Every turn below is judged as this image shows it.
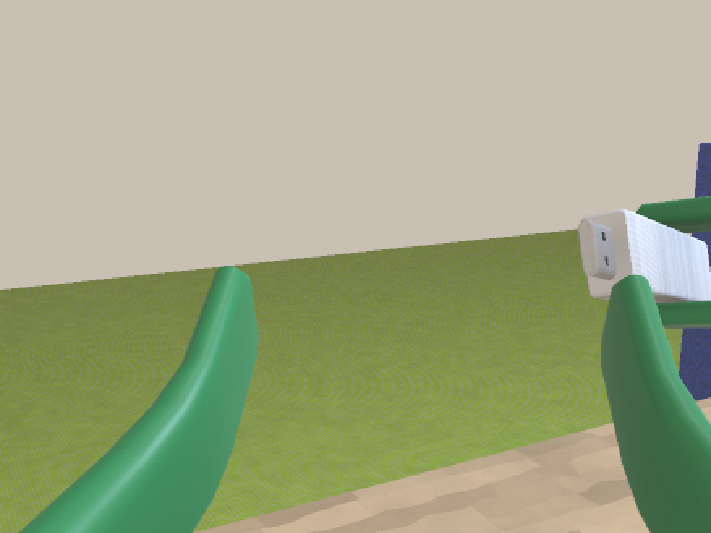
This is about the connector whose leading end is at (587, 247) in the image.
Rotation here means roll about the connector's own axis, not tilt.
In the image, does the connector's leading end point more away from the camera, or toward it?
toward
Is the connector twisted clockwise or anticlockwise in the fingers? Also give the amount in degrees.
anticlockwise, 6 degrees
